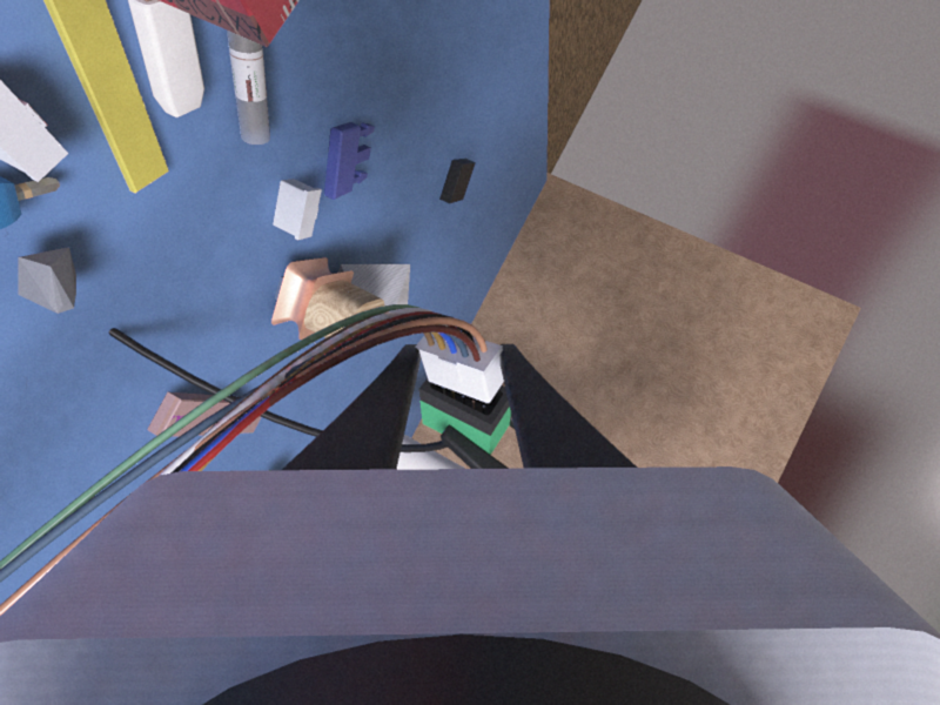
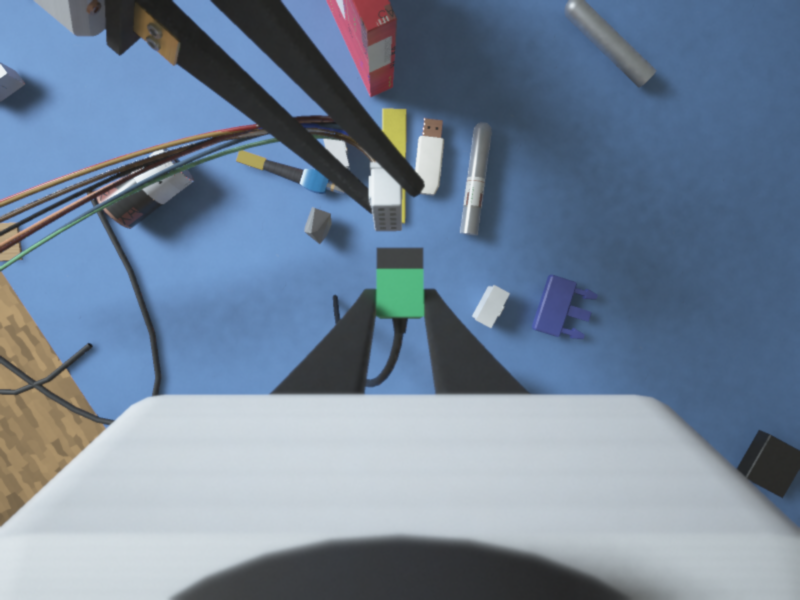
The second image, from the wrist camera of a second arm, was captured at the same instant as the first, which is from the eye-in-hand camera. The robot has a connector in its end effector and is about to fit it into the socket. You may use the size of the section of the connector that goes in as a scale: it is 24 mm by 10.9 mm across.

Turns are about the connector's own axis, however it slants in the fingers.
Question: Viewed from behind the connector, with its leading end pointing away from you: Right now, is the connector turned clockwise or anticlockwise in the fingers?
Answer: Clockwise
